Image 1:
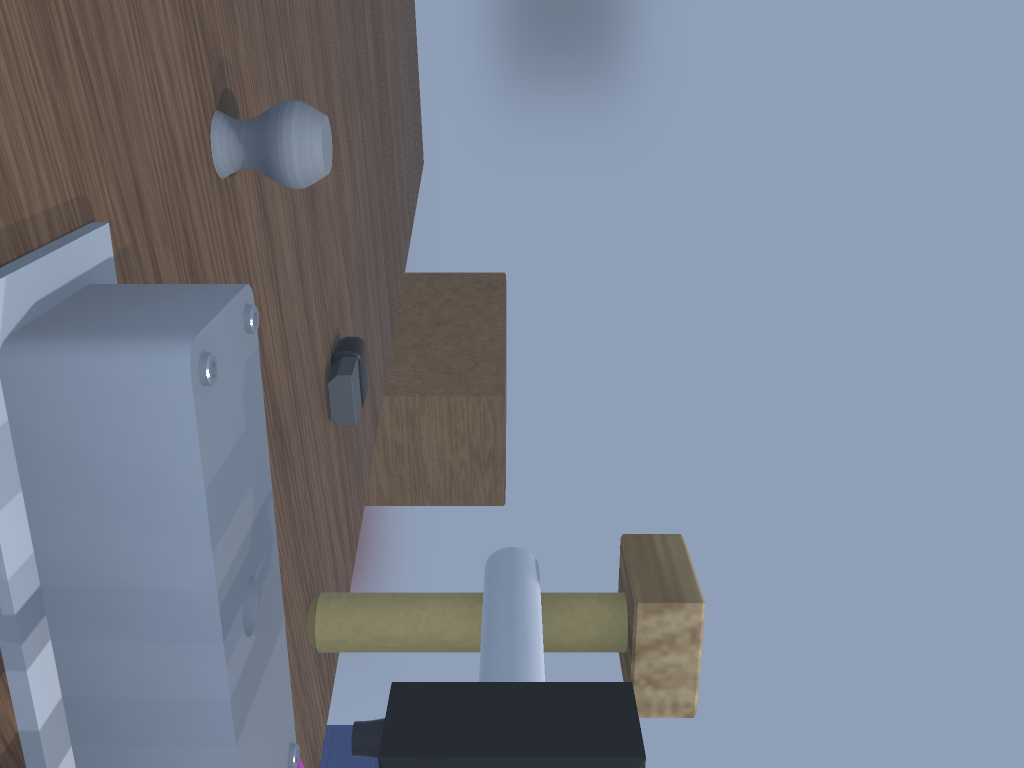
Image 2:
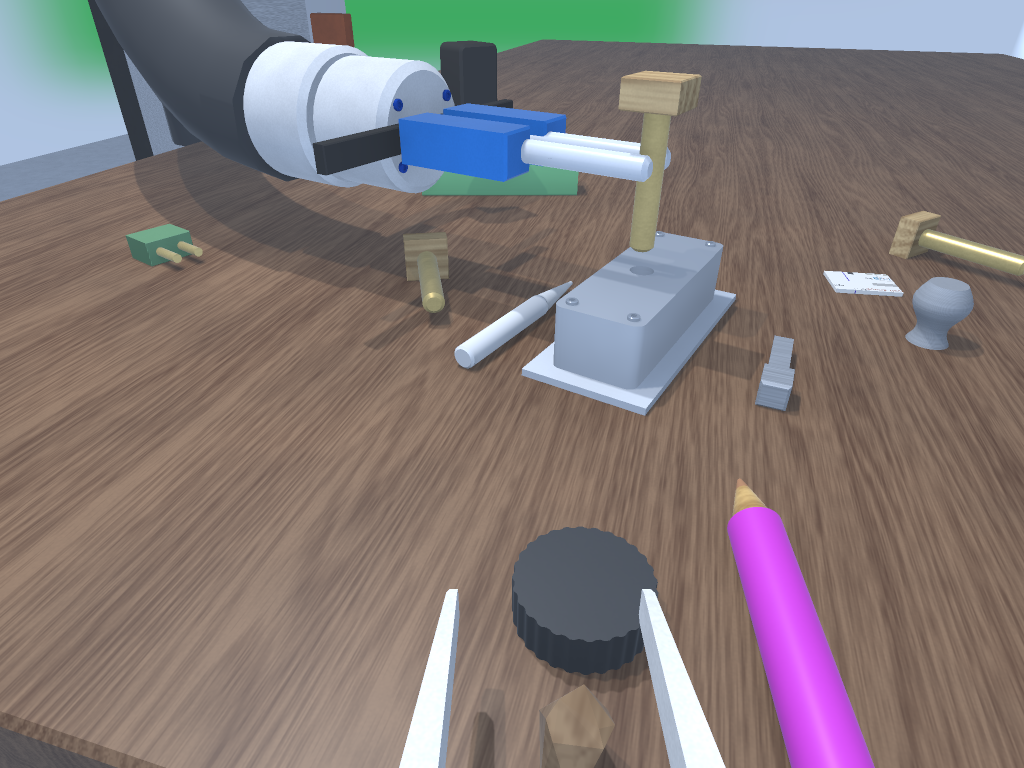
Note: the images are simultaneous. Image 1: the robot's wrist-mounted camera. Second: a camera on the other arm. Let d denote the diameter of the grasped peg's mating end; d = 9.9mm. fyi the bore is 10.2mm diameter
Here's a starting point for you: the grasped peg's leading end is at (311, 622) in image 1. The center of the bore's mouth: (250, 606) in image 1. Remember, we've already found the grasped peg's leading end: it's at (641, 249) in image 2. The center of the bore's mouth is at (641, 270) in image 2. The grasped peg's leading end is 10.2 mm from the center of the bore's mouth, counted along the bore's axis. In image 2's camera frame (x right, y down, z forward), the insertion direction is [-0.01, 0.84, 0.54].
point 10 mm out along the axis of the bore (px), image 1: (309, 606)
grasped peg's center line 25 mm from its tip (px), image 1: (459, 622)
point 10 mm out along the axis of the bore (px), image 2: (644, 247)
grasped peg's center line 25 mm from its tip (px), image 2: (648, 187)
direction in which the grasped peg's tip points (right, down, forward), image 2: [-0.01, 0.84, 0.54]
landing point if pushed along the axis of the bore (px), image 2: (638, 272)
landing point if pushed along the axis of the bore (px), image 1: (251, 622)

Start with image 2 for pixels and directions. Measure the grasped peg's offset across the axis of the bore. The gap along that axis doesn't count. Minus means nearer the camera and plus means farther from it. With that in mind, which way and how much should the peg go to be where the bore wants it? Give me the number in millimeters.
+2.7 mm

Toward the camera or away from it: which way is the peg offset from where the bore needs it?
Toward

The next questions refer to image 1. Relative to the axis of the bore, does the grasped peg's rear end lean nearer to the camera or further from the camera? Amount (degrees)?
0.0°
